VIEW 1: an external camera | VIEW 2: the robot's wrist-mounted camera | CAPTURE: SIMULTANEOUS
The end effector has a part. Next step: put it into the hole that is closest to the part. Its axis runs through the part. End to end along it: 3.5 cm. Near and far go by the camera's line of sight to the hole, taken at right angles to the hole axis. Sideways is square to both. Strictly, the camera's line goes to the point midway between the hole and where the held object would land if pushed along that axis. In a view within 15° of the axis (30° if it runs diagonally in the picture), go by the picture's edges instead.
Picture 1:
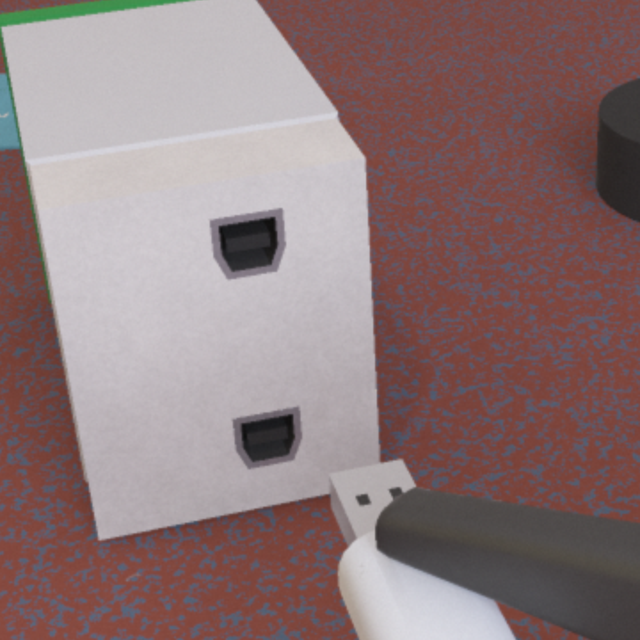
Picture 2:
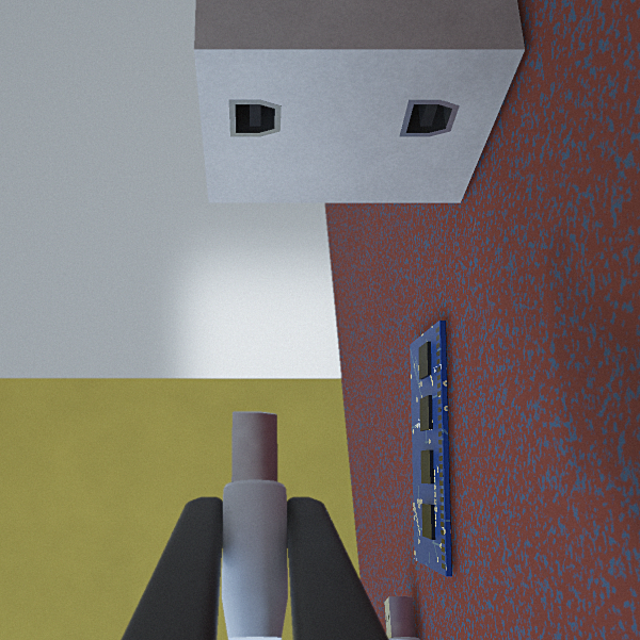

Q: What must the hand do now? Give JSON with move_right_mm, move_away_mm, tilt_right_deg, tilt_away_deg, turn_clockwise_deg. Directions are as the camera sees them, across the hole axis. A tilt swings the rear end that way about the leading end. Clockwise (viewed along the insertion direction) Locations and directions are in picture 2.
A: {"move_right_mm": 0.0, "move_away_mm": 0.0, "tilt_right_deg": 0, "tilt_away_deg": 0, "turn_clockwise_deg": 0}
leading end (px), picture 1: (366, 492)
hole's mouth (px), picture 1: (249, 245)
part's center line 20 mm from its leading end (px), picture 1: (423, 614)
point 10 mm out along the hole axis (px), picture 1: (264, 276)
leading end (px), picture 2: (254, 418)
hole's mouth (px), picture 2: (255, 118)
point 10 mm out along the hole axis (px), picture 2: (255, 161)
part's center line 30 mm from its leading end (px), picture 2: (254, 603)
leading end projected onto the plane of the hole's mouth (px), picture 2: (254, 118)
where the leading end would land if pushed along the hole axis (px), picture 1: (249, 244)
